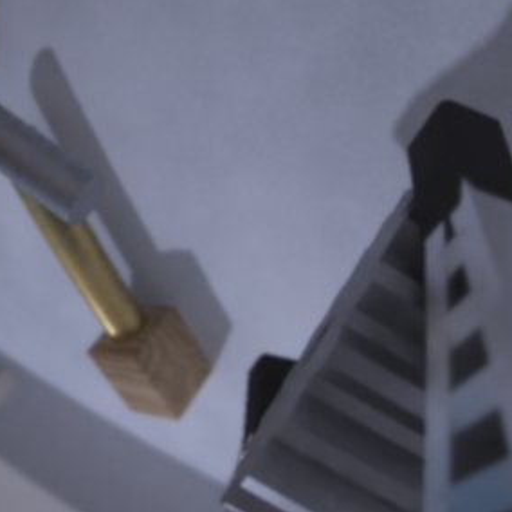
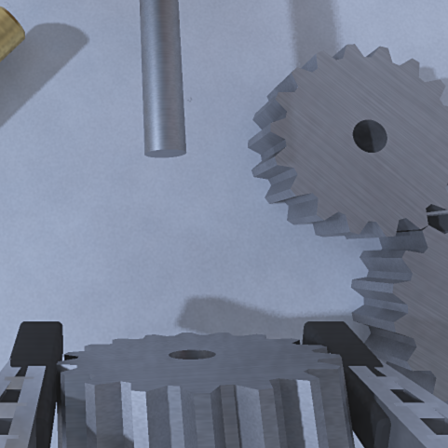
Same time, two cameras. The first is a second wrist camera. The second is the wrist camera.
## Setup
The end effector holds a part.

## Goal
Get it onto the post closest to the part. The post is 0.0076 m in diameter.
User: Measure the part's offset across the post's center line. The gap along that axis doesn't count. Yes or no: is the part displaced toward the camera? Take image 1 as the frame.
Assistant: Yes
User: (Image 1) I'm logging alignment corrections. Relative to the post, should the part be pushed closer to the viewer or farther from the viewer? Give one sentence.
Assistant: It should be pushed farther from the viewer.
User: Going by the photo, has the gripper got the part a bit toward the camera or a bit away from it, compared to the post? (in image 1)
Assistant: A bit toward the camera, 2.6 mm.
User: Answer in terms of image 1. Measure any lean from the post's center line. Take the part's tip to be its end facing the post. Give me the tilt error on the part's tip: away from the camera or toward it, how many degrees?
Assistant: Away from the camera, 2°
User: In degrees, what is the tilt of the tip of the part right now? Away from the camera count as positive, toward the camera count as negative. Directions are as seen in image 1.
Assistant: +2°
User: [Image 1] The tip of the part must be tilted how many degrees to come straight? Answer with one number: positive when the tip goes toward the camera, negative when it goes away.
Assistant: +2°
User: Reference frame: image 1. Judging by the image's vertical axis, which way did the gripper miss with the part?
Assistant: Up
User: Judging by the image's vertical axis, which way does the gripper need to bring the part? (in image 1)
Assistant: Down
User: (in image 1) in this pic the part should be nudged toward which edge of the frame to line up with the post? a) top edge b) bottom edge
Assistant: b
